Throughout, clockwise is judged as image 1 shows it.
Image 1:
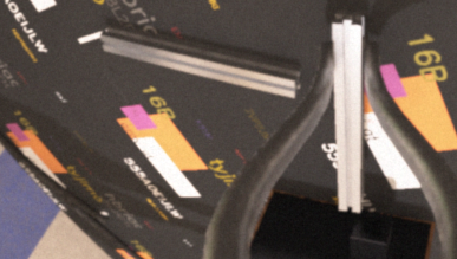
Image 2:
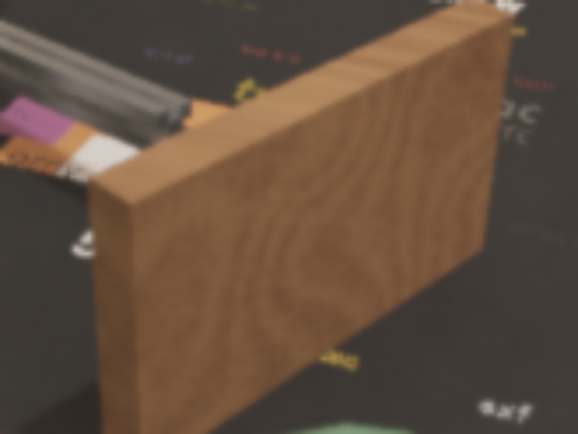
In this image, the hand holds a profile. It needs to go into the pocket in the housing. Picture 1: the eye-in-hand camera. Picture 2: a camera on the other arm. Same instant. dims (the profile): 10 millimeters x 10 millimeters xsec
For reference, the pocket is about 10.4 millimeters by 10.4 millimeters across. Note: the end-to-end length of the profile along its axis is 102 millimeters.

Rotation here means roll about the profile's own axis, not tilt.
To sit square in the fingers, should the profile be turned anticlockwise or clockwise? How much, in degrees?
anticlockwise, 9°
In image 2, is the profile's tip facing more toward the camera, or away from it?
toward
